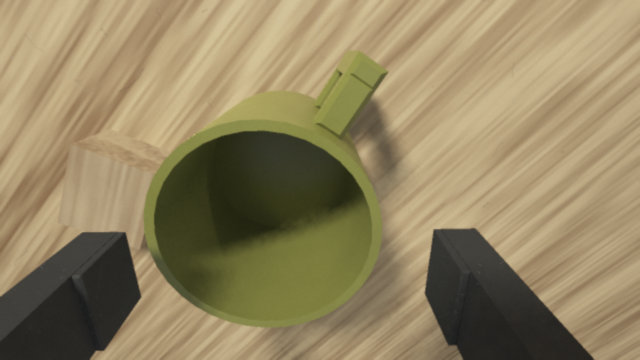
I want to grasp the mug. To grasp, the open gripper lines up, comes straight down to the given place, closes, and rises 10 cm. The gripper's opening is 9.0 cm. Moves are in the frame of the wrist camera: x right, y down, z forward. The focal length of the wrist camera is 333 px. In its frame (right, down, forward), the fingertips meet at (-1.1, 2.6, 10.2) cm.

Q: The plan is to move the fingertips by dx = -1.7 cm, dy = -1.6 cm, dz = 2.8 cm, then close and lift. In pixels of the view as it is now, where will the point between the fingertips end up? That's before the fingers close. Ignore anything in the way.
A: (246, 205)

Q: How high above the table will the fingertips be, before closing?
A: 6.1 cm

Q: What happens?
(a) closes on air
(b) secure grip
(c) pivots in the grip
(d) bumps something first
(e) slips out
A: d
